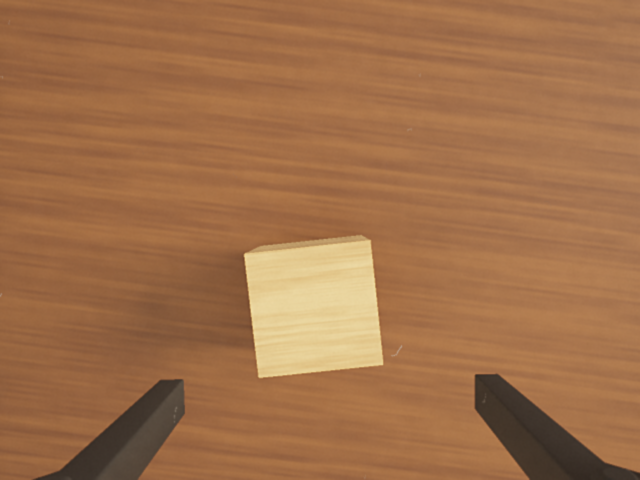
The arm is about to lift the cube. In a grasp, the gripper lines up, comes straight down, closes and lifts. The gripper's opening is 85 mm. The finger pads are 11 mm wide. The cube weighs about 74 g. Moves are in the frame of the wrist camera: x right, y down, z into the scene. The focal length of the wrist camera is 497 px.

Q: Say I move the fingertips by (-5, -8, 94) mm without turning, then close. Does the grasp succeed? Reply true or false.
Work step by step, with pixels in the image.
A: Open fingertips: (226, 318) and (402, 314)
Their height above the table: 7 mm
Way in: clear.
The fingers overlap it by 43 mm from their tips.
Width at the pads: 49 mm
Once gripped, the pads press on it head-on.
Weight: about 74 g
Center of mass: (315, 298), 12 mm horizontally from the middle of where it's gripped
The pads can hold that.
Answer: true
